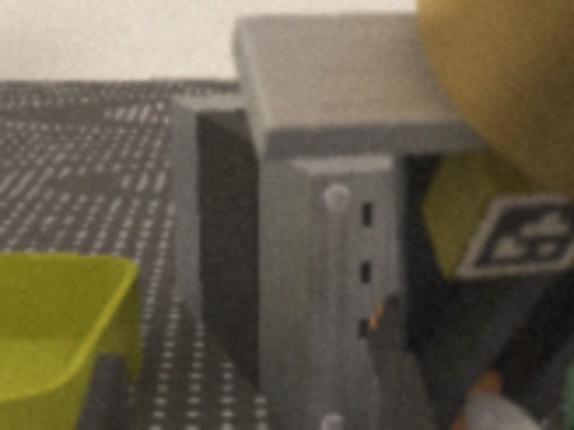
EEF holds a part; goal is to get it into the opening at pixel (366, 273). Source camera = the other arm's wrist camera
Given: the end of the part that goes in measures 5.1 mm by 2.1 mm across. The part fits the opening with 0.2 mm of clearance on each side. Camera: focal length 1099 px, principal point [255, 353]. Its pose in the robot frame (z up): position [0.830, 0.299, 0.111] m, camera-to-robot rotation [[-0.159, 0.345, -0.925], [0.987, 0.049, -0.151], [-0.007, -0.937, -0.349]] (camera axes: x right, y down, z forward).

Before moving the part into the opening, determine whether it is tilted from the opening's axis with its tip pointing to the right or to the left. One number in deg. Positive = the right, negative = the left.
+3
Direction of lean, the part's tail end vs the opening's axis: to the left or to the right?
left
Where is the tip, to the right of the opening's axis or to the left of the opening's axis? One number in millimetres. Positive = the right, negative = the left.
-6.8
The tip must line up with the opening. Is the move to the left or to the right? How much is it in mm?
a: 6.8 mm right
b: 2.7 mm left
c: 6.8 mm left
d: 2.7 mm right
a
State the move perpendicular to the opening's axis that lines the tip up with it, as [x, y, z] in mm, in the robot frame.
[-3.0, 6.1, 2.0]
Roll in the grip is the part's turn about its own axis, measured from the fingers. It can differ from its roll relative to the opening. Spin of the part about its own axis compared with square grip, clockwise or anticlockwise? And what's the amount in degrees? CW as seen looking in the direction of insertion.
Unclear from this view: probably between 7° clockwise and 32° anticlockwise. I'd look again from closer, or from another side.
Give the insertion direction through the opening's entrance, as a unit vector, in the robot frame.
[-0.90, -0.44, 0.00]
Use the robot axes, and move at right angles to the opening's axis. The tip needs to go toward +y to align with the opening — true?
yes
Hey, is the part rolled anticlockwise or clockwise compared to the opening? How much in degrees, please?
Hard to tell from this view: somewhere between 23° clockwise and 16° anticlockwise. I'd look again from closer, or from another side.
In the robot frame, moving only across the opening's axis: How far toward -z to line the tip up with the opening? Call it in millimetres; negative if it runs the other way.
-2.0
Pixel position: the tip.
[378, 315]
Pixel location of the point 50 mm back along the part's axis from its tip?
[485, 415]
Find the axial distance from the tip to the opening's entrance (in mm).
22.6 mm
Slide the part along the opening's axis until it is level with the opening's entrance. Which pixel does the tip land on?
[337, 285]
